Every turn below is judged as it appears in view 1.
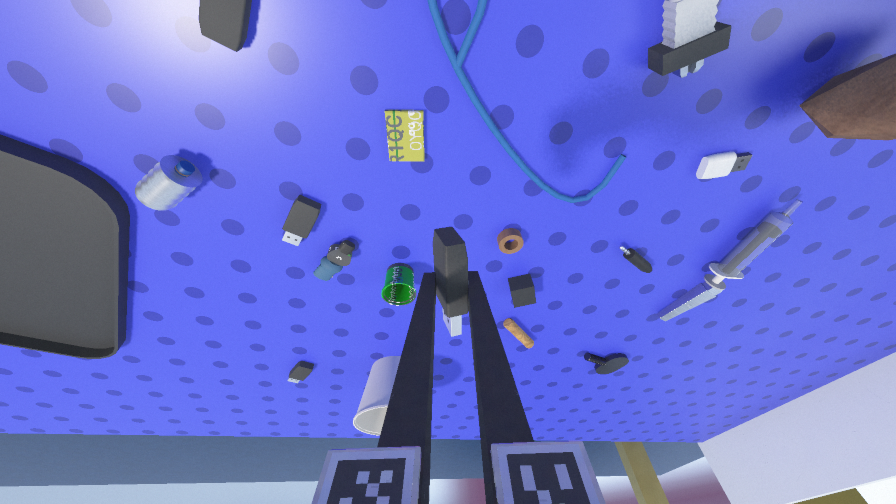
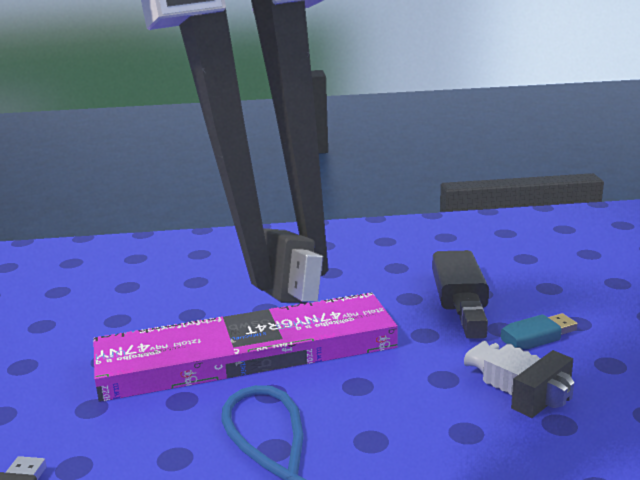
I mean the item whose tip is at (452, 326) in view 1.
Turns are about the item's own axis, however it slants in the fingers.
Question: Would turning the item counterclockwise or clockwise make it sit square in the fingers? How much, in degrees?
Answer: 17° clockwise

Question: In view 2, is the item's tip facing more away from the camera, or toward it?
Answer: toward

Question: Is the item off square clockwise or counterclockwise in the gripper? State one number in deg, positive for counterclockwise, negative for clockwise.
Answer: 17
